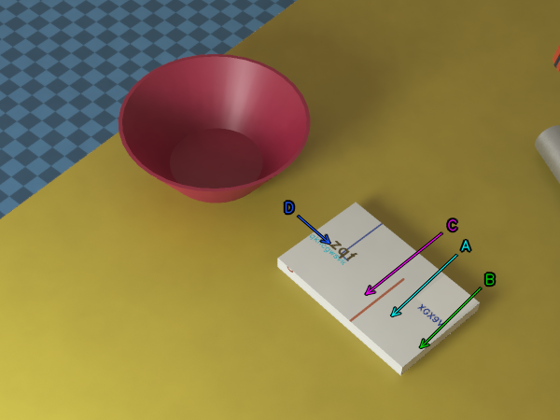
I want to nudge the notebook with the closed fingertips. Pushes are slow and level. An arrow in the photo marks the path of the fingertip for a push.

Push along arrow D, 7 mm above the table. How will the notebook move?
It slides along with almost no turn.
